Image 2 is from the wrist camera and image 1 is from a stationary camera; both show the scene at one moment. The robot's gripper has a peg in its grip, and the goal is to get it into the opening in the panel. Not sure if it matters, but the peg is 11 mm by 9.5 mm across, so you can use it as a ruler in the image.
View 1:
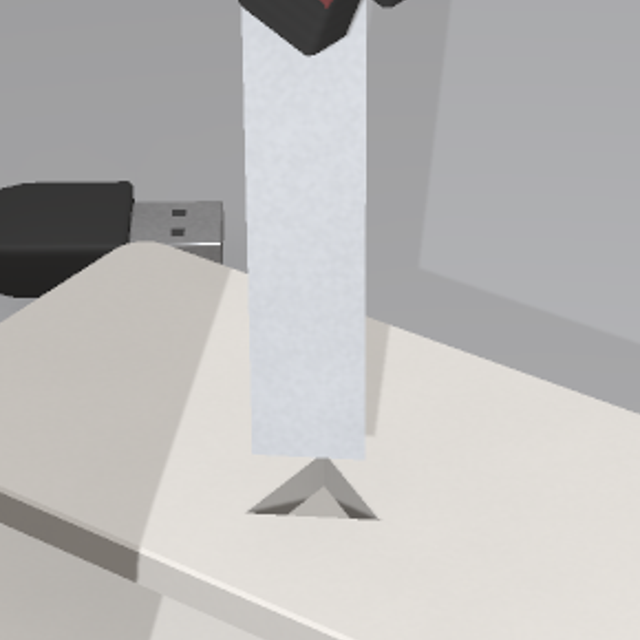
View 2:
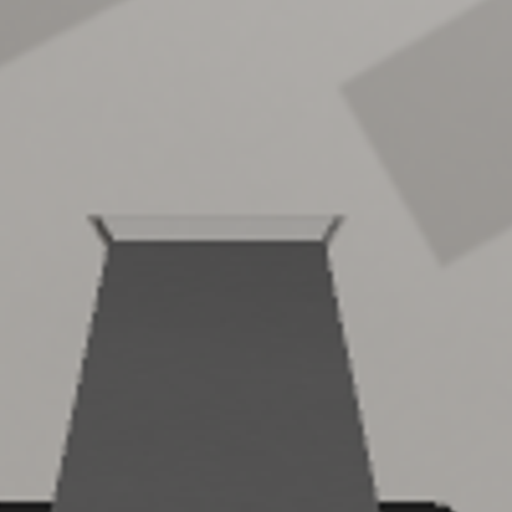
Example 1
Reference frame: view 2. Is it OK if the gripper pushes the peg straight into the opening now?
Yes. It's lined up and straight, so push it straight in.
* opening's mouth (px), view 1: [316, 493]
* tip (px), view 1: [311, 439]
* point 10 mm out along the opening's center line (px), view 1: [315, 408]
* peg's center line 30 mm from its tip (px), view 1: [309, 167]
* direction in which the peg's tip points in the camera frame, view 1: [0.03, 0.82, 0.57]
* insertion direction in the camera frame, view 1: [0.03, 0.82, 0.57]
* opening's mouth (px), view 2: [217, 289]
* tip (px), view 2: [217, 301]
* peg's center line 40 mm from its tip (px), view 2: [216, 480]
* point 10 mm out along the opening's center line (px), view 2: [217, 323]
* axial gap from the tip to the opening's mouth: 6.3 mm
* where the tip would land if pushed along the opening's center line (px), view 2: [217, 281]
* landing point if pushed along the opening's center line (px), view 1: [312, 492]
